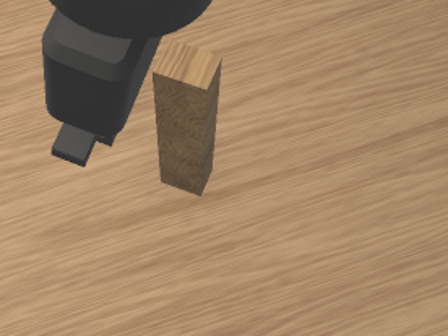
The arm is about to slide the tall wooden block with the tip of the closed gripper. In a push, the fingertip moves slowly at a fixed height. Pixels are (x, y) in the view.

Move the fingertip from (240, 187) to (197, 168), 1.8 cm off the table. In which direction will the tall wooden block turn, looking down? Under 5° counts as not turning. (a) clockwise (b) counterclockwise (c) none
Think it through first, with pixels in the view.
In the view, it goes mostly left.
The center of mass is at (186, 128). Projected to the push's height, it's at (186, 163).
The push's line passes through the center of mass.
Pushing left, through the center of mass, slides it with almost no turn.
Answer: c
